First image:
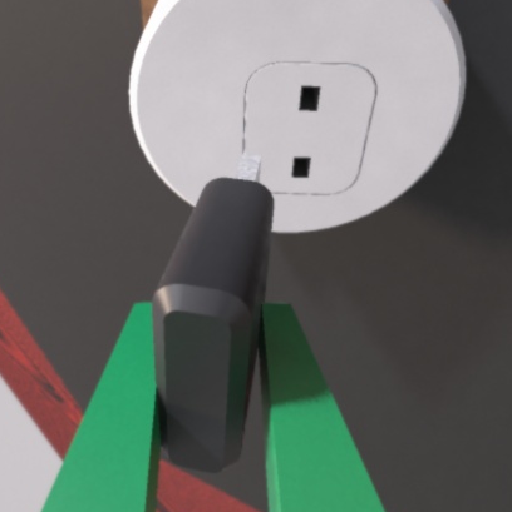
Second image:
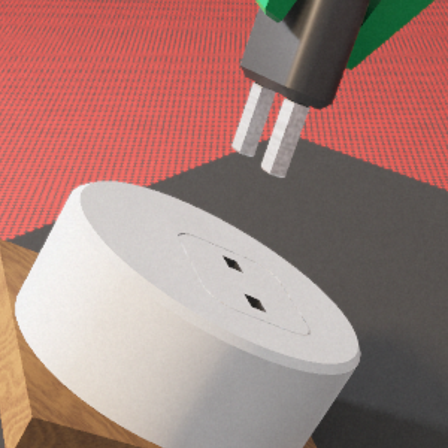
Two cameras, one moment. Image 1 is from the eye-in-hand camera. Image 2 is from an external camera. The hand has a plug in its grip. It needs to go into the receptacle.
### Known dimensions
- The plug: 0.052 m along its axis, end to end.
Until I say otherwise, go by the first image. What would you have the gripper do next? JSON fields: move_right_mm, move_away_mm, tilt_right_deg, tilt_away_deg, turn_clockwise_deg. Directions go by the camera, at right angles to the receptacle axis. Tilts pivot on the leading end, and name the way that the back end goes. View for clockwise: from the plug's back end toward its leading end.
{"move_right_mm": 15.0, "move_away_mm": 0.4, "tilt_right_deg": 7, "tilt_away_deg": 10, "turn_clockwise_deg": -1}

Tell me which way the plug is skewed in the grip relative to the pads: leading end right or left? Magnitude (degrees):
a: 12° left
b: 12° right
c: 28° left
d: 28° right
b
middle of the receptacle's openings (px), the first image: (305, 134)
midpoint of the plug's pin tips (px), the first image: (248, 210)
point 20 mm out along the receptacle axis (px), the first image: (311, 178)
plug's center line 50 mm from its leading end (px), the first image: (199, 389)
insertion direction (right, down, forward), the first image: [0.07, -0.63, 0.78]
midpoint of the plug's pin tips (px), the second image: (256, 162)
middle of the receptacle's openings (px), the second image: (243, 283)
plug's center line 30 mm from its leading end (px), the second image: (298, 43)
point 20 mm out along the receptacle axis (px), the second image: (281, 220)
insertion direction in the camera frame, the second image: [-0.52, 0.79, 0.31]
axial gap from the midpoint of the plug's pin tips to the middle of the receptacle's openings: 31 mm
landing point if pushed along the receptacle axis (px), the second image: (196, 265)
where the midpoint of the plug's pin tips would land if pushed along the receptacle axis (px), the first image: (249, 137)

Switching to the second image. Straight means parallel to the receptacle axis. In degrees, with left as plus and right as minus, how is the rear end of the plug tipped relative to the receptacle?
+11°
